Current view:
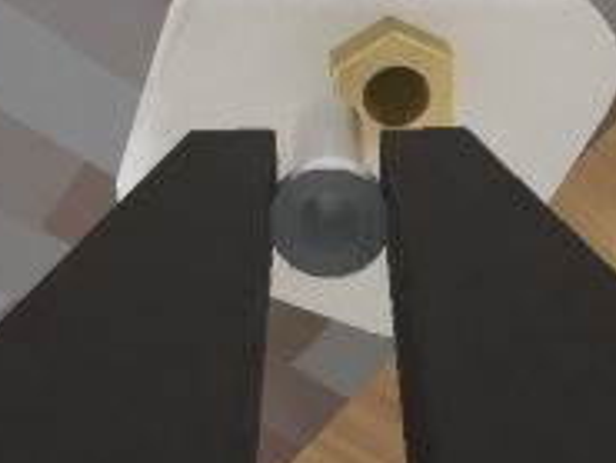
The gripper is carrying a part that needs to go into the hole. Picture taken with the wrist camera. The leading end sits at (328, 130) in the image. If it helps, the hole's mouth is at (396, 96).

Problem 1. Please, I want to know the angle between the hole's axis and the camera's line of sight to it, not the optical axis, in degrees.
28

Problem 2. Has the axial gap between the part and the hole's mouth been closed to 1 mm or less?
no

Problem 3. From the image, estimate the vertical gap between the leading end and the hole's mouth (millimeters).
6.7

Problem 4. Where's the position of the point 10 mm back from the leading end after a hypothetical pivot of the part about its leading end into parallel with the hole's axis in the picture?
(334, 184)

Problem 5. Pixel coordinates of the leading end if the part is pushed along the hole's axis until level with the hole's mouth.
(325, 99)

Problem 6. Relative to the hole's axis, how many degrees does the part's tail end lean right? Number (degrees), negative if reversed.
-2

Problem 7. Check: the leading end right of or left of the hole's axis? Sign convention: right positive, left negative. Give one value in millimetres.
-7.6

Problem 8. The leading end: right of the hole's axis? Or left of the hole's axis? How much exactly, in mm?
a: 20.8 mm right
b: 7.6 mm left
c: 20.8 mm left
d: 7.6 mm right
b

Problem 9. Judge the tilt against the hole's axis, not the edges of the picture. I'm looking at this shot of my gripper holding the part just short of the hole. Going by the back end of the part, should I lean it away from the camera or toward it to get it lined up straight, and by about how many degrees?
Away from the camera, 7°

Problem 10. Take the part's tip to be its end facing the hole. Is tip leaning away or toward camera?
away

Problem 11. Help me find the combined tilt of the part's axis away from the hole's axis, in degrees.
8
